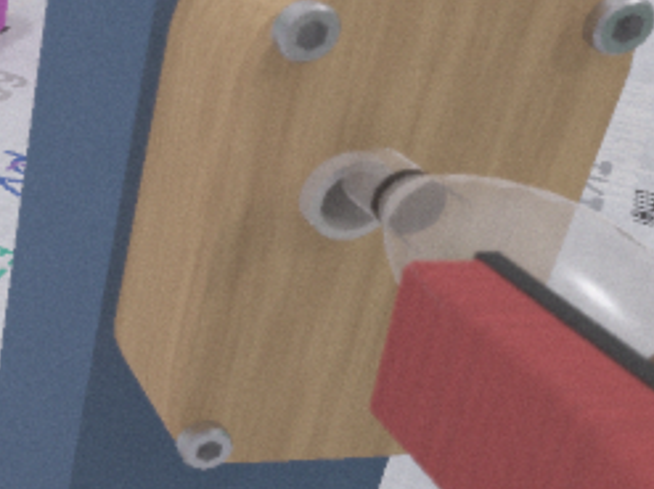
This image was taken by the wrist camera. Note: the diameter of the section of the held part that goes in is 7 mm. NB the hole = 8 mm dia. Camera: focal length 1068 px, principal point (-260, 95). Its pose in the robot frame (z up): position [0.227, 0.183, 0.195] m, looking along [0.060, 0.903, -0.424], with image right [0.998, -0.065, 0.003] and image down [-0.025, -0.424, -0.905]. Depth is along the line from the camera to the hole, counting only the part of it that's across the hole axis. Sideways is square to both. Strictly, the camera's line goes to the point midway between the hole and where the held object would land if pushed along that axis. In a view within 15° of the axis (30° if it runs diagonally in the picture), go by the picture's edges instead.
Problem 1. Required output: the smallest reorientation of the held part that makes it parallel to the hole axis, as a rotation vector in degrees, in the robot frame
[5, 0, 4]
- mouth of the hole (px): (355, 201)
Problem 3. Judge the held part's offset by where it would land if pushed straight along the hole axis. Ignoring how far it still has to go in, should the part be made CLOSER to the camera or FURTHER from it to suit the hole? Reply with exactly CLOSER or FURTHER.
FURTHER
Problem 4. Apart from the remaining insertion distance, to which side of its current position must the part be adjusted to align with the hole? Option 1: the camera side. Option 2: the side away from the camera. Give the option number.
2
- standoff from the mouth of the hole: 1.9 mm
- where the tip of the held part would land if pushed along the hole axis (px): (363, 167)
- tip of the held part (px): (373, 175)
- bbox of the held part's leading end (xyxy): [341, 146, 405, 203]
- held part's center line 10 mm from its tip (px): (427, 215)
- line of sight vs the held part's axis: 38°
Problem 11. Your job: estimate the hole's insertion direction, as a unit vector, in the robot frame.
[0.00, 1.00, 0.00]
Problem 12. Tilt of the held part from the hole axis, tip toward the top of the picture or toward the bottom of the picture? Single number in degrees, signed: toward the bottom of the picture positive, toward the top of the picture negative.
2
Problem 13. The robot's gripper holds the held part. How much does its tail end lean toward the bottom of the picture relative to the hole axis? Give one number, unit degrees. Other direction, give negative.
-2
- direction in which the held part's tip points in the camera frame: [0.00, -0.35, 0.94]
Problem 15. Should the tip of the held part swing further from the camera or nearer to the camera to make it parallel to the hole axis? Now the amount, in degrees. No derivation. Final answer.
6° nearer
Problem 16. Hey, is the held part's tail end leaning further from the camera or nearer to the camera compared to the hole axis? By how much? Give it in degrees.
6° nearer
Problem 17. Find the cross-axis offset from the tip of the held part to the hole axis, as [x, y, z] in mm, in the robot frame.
[0.2, 0.0, -4.5]
